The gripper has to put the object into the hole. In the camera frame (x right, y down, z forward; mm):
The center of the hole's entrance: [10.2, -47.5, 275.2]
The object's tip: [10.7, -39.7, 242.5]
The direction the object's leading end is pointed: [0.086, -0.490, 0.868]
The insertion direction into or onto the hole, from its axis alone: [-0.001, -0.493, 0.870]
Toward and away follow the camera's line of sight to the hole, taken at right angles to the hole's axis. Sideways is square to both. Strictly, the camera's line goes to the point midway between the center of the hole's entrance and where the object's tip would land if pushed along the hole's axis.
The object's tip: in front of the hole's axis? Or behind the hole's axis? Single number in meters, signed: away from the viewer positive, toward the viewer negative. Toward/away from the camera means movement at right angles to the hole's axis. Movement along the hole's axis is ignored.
-0.0093

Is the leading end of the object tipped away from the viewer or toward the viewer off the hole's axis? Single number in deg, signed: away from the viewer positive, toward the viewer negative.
0.7

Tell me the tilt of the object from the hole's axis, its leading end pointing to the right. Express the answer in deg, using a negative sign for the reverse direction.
4.9

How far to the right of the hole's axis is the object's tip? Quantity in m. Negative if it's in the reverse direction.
0.0016
